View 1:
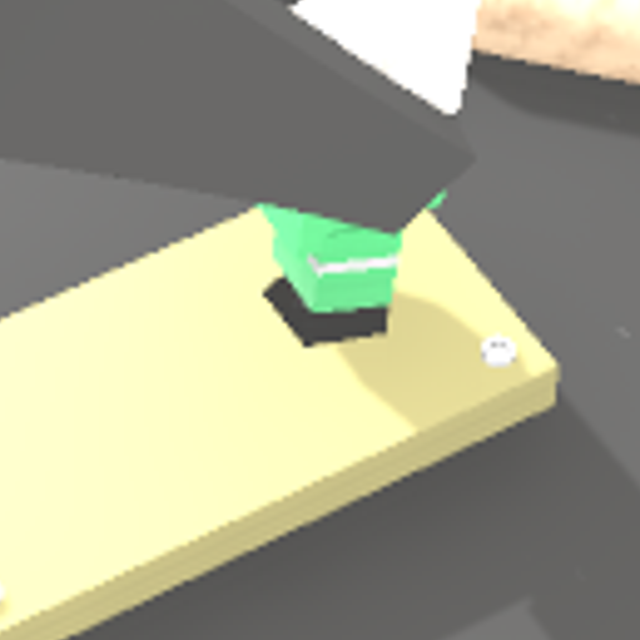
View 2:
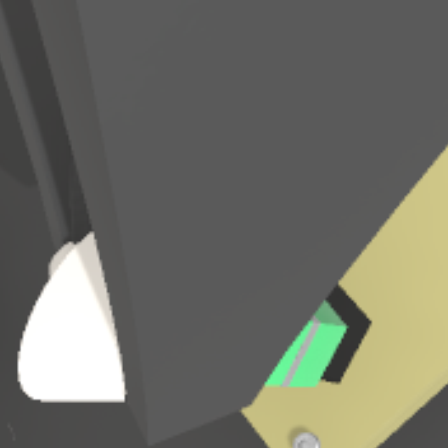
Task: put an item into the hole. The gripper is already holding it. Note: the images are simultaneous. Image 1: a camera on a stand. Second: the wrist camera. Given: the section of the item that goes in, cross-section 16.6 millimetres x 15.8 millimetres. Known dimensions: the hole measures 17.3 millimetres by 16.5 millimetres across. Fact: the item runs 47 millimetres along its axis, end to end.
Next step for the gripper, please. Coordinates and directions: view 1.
Tilt the item's tail end 4° left, pivoting on its tip. Move the item 0.8 mm left and 0.8 mm towards the camera. Then guide it straight in.
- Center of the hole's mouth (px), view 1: [331, 297]
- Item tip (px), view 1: [339, 268]
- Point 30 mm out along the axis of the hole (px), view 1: [337, 137]
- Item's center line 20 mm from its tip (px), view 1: [354, 164]
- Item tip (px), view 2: [298, 335]
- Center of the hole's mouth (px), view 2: [317, 331]
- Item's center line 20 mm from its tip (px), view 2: [219, 326]
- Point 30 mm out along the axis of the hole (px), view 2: [212, 318]
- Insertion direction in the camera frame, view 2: [0.63, -0.02, 0.77]
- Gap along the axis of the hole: 4.8 mm
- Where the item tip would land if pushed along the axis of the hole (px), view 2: [313, 337]
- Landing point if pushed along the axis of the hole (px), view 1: [338, 293]
